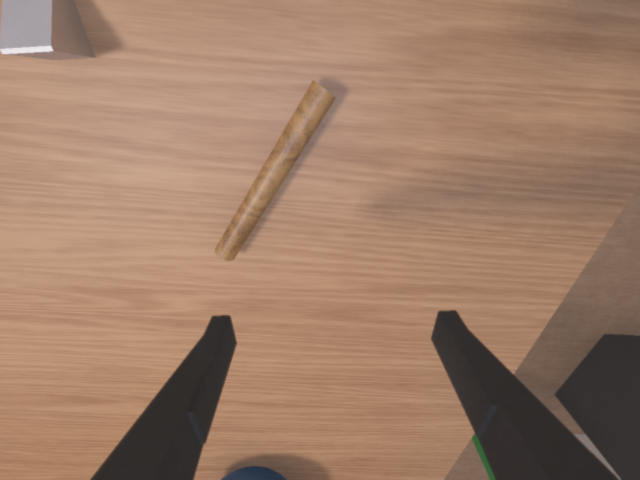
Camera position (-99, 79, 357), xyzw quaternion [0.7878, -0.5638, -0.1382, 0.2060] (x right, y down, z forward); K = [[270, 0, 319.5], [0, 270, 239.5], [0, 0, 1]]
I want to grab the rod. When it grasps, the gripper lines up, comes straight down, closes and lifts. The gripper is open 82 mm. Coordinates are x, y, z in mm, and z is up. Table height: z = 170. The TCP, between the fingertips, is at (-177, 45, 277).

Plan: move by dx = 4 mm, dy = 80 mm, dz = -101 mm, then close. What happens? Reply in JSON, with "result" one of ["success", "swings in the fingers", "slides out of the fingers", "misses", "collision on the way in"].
{"result": "collision on the way in"}
